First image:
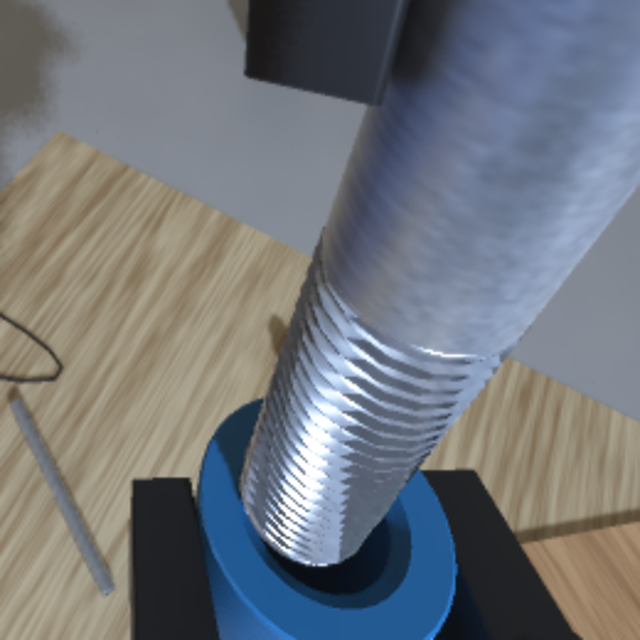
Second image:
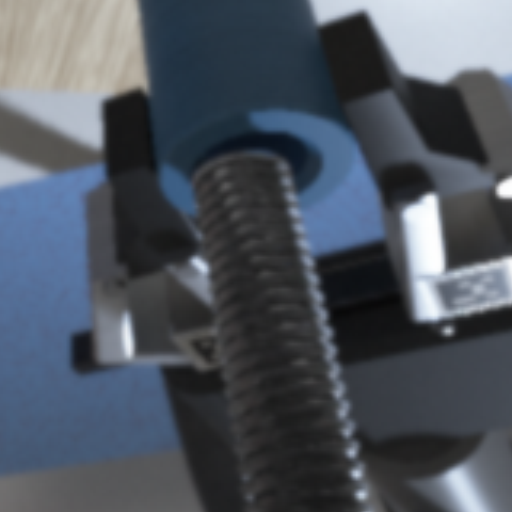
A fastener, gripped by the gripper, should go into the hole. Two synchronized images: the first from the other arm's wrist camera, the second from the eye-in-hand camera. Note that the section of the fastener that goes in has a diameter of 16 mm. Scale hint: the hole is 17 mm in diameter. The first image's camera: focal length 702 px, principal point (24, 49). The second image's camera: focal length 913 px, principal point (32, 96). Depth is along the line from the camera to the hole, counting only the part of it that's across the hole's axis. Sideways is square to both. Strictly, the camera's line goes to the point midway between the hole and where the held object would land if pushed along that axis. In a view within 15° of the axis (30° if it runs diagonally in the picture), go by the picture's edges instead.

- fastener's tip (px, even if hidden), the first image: (300, 496)
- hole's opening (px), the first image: (321, 509)
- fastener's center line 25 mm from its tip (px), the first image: (344, 413)
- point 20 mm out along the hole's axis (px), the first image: (355, 433)
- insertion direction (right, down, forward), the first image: [0.06, 0.81, 0.58]
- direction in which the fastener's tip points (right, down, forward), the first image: [0.06, 0.76, 0.64]
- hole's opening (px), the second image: (256, 171)
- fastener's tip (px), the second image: (239, 175)
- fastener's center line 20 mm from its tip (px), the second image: (263, 292)
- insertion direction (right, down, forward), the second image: [-0.01, -0.76, 0.65]
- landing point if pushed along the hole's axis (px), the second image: (239, 171)
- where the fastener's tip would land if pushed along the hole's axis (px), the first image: (299, 498)

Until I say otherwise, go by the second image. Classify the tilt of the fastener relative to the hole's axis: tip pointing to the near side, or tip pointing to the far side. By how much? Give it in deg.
near side, 5°

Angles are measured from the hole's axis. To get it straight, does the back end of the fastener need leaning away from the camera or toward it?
Toward the camera

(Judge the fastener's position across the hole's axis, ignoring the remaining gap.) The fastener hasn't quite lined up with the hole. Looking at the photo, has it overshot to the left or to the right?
It has overshot to the left.

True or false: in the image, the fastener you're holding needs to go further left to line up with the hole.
False

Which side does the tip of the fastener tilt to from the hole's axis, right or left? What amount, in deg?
0°

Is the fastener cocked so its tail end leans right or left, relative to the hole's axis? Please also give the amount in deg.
0°

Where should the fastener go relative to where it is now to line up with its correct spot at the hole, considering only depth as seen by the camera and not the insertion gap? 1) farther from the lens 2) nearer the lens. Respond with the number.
1

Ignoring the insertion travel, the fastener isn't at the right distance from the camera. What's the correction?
Move it farther from the camera.

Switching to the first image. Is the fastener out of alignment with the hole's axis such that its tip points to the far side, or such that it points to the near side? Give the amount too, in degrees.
far side, 4°

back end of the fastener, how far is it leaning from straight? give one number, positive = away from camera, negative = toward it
-4°

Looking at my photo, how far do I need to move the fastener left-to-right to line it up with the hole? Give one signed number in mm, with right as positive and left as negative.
+3 mm

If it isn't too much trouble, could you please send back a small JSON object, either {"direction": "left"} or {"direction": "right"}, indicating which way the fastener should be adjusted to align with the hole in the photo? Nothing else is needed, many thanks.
{"direction": "right"}
